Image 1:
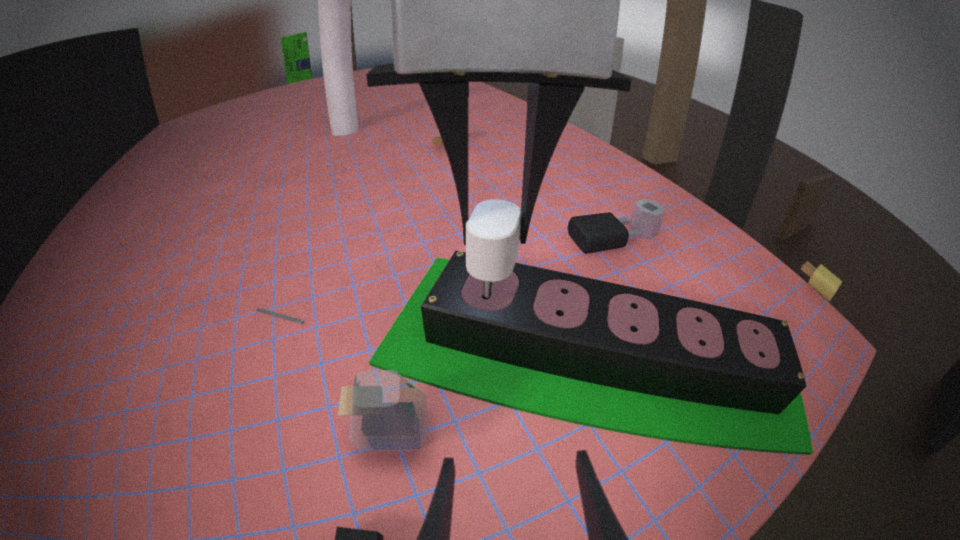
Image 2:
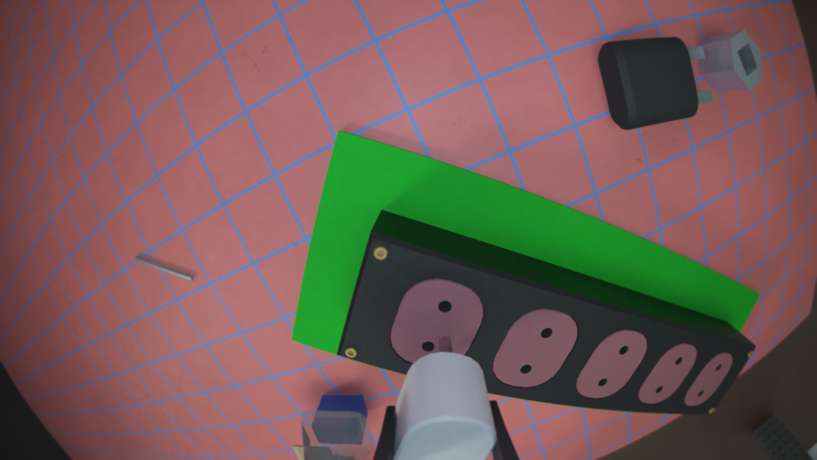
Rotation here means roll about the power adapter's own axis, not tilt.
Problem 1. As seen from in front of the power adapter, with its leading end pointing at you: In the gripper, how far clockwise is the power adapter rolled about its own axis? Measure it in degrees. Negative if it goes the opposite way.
-19

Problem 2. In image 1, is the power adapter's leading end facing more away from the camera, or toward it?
Away
